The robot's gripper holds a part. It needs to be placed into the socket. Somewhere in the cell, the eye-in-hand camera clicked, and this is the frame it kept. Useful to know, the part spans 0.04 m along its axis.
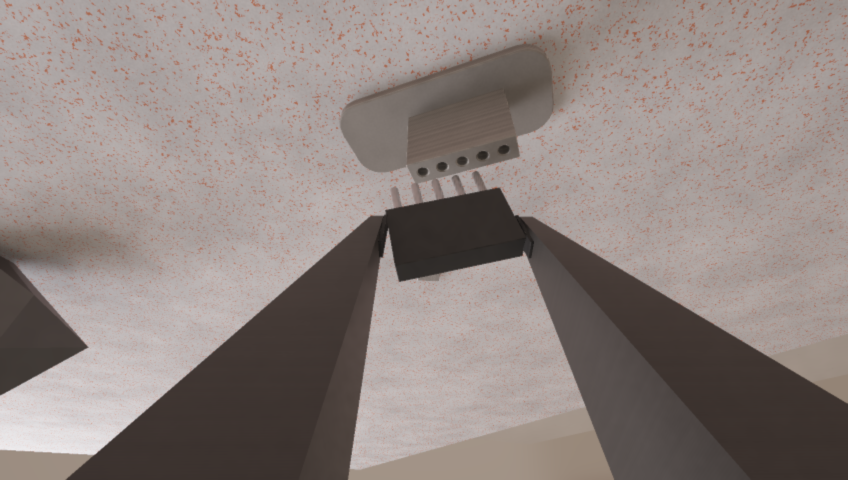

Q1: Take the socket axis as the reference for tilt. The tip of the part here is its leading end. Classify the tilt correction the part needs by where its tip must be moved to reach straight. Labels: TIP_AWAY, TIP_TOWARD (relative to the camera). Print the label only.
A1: TIP_TOWARD
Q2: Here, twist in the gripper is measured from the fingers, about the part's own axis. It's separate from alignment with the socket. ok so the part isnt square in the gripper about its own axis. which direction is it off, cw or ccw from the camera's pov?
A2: ccw
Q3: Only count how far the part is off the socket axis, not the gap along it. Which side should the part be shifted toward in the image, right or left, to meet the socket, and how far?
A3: Right, 11.0 mm
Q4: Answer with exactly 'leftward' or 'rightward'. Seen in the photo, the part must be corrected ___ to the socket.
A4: rightward
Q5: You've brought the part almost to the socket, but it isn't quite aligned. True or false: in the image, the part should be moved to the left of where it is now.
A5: False
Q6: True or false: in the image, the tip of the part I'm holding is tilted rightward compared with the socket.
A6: False
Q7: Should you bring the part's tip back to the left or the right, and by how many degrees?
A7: The right, 10.9°
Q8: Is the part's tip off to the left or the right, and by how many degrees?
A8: The left, 10.9°
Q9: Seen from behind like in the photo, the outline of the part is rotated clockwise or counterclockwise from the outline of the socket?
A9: clockwise
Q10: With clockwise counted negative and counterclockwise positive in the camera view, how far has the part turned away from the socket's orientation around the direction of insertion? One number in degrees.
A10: -14.2°
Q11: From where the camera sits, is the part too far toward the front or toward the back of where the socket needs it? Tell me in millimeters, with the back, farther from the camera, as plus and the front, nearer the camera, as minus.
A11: +3.7 mm
